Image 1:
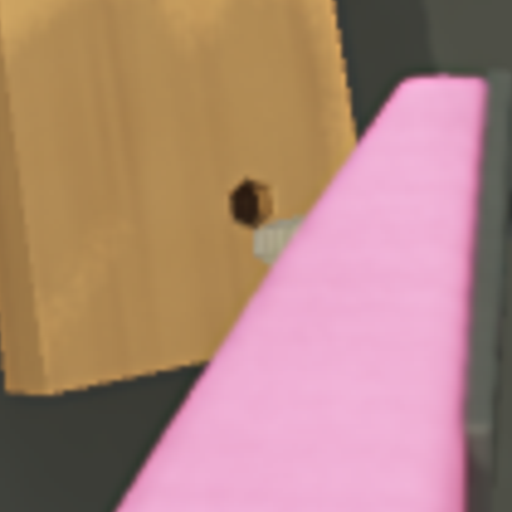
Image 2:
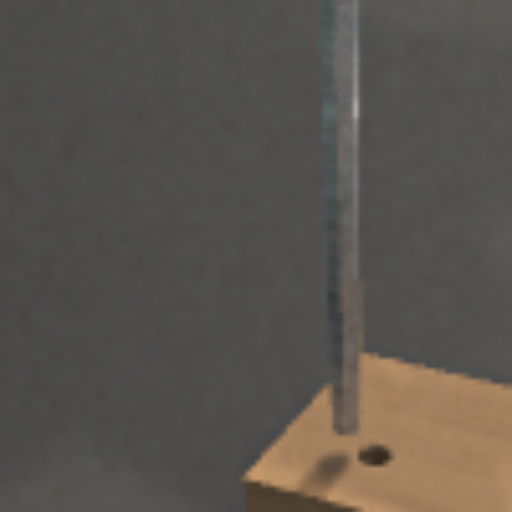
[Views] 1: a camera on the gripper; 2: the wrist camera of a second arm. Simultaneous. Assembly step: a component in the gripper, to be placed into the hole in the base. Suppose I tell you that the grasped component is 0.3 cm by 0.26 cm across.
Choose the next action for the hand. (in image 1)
Twist the component 12 degrees counterclockwise, as seen from its tail end. Shift the component 2.9 mm toward the top of the picture. Then push it straight in.
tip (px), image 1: [270, 243]
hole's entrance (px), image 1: [253, 203]
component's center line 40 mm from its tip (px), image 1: [478, 216]
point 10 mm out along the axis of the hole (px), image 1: [295, 196]
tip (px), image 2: [347, 428]
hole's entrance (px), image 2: [375, 455]
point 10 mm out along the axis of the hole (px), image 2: [374, 364]
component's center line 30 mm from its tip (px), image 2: [340, 122]
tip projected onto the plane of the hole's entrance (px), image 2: [347, 449]
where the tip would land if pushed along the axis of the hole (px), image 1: [260, 245]
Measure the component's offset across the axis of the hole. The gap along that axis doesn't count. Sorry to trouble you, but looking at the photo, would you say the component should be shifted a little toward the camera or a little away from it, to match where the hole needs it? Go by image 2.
toward
